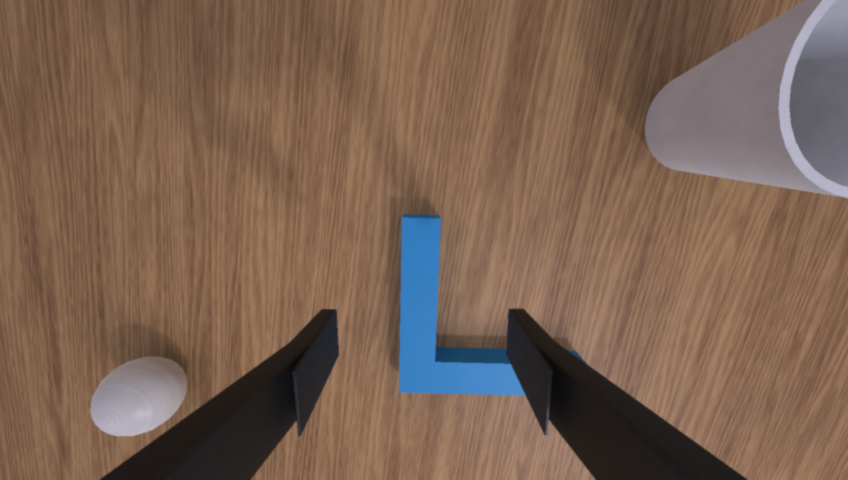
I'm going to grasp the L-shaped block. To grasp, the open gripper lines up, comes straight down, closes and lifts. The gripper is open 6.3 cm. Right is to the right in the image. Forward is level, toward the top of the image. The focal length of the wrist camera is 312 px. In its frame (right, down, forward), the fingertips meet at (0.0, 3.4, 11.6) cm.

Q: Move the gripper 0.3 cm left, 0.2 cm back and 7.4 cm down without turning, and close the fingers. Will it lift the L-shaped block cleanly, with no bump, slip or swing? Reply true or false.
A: true
